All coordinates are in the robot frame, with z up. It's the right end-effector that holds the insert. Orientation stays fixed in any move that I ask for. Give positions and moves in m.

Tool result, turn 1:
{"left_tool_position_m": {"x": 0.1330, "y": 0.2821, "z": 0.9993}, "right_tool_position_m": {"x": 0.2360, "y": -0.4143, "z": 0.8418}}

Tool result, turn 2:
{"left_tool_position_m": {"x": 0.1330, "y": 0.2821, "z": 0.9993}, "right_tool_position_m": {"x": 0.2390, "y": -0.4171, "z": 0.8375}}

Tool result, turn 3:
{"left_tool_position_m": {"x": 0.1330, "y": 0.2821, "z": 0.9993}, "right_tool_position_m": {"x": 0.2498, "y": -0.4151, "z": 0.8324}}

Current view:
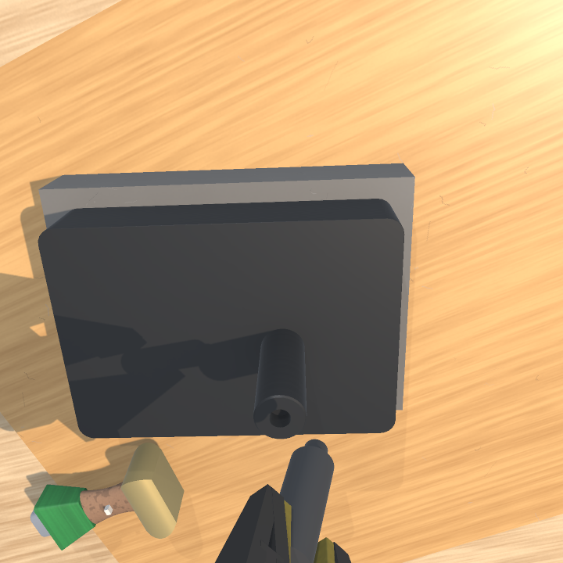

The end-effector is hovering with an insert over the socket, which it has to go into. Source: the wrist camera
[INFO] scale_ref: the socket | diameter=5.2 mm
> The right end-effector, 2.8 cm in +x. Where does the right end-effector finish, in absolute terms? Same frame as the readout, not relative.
{"x": 0.2778, "y": -0.4151, "z": 0.8324}

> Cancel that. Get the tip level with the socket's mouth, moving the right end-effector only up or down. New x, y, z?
{"x": 0.2498, "y": -0.4151, "z": 0.8139}
